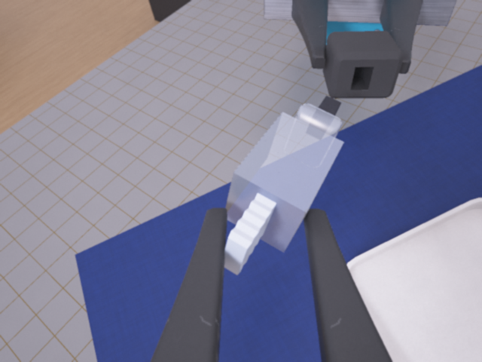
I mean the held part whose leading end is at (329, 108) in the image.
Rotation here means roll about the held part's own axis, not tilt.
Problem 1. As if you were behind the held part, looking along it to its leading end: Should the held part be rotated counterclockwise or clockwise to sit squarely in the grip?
Counterclockwise

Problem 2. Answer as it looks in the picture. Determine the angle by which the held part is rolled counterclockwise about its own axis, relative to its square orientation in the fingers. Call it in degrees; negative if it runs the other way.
-11

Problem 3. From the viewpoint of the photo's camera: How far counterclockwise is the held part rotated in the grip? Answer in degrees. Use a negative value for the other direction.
-11
